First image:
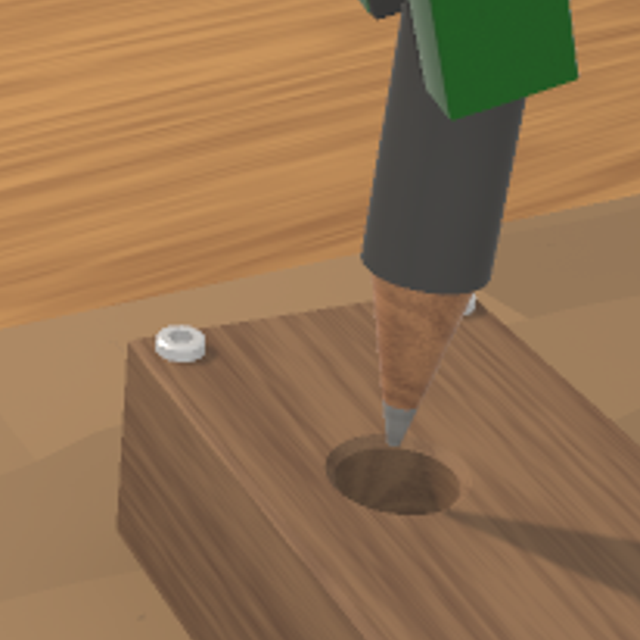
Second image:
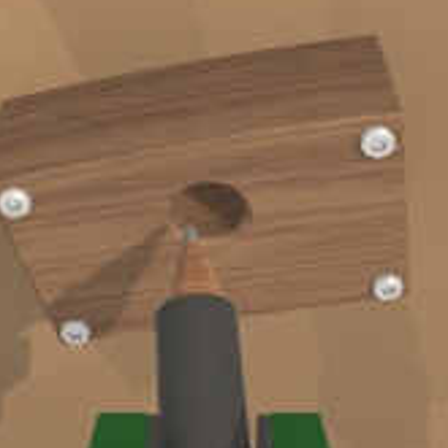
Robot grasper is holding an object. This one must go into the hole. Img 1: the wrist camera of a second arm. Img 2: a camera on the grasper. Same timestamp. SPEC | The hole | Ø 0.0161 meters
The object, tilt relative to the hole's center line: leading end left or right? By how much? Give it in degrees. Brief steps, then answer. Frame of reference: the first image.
Leading end at (393, 443)
30 mm back along its center line: (434, 220)
If it were straight, that would be at (421, 224)
The difference has a component of 11.6 px right
At about 8.57 px/mm, that's 11.6 / 8.57 = 1.4 mm
Its tail end leans asin(1.4 / 30) = 3° that way, so its leading end points left
=> 3 degrees left
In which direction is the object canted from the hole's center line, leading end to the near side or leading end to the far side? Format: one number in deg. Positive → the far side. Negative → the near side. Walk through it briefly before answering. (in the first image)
If it were straight, the object would be seen about 58° from end-on
It's seen about 62° from end-on
Its tail end leans 62 - 58 = 4° to the far side, so its leading end points to the near side
=> -4
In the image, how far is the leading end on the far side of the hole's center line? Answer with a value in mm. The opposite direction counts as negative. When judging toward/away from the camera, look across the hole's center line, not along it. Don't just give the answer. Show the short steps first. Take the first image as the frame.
The first image: leading end at (393, 443), hole at (398, 473)
The second image: leading end at (189, 228), hole at (208, 215)
Let g be the gap along the axis, d the offset away from the first image's camera, and s the offset to the right in the first image
s ≈ -1.1 mm
In the first image it looks 3.5 mm out along the axis: 0.84 g + 0.54 d = 3.5
In the second image it looks -3.9 mm across the axis (right is positive): 0.92 d - 0.4 s = -3.9
Solving: g = 7.2 mm, d = -4.7 mm
=> -4.7
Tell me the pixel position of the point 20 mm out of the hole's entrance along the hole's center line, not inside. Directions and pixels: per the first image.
(416, 335)
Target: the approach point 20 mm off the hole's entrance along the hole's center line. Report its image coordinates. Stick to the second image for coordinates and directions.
(210, 281)
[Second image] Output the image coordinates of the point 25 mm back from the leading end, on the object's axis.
(196, 322)
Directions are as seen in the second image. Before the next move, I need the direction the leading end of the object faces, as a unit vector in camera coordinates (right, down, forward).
[-0.06, -0.86, 0.51]
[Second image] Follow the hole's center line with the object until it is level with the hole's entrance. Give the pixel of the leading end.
(189, 205)
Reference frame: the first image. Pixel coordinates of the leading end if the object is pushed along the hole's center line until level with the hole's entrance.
(387, 492)
